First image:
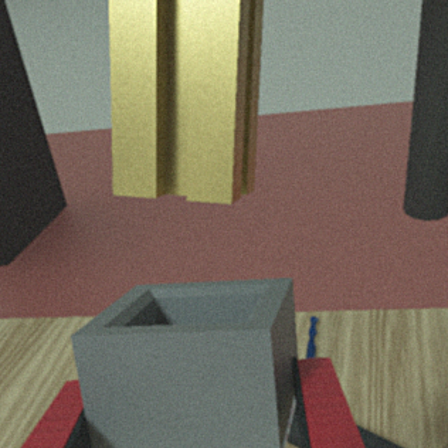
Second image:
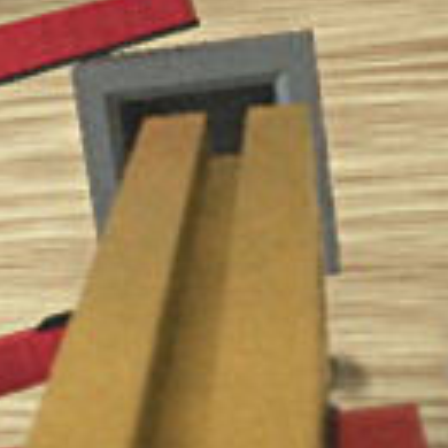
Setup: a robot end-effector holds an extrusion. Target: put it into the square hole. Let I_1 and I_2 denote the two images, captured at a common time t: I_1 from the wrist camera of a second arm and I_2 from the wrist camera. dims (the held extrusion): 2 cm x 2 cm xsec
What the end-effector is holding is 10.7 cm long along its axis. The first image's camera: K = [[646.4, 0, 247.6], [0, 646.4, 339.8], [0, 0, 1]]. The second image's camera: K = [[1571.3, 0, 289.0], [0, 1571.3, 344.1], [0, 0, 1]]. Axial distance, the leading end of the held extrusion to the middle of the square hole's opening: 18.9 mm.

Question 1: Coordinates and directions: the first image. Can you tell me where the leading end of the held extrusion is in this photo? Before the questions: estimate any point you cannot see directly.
(188, 192)

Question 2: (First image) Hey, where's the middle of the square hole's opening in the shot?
(193, 303)

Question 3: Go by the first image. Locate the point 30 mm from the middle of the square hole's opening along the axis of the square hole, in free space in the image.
(171, 127)

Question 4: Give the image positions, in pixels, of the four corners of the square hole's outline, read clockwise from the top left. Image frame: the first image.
(114, 324), (153, 290), (261, 285), (241, 319)

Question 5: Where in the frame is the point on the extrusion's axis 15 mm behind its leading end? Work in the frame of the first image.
(190, 102)

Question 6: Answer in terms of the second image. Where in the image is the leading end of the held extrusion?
(236, 189)

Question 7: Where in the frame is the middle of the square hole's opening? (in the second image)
(206, 172)

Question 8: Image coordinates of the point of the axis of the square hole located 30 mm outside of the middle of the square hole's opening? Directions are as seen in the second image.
(185, 209)

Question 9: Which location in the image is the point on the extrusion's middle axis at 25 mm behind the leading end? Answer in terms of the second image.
(228, 255)

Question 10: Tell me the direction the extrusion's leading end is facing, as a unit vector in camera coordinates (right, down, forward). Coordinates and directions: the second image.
[0.01, -0.38, 0.93]

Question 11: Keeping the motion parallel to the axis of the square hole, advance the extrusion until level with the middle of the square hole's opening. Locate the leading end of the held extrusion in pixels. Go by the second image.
(245, 168)

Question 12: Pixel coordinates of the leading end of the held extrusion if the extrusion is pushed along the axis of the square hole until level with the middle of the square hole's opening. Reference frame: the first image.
(200, 295)

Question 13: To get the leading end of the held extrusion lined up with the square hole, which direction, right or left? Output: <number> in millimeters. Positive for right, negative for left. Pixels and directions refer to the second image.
-5

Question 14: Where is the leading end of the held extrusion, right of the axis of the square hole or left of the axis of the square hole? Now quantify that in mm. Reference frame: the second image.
Right, 5 mm

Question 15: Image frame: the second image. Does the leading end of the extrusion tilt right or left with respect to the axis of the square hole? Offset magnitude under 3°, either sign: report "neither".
neither

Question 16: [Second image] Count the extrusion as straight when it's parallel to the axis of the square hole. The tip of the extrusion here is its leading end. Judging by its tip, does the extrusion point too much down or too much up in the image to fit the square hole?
up

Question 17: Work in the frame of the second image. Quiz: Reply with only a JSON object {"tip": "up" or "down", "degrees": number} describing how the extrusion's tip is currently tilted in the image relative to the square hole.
{"tip": "up", "degrees": 7.8}

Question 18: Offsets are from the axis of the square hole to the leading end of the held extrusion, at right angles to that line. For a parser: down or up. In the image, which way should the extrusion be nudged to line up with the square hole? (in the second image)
down

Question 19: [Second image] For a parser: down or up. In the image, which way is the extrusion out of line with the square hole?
up

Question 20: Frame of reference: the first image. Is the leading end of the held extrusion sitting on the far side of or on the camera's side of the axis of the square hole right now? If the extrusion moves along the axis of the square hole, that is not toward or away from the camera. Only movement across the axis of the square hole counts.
Far side
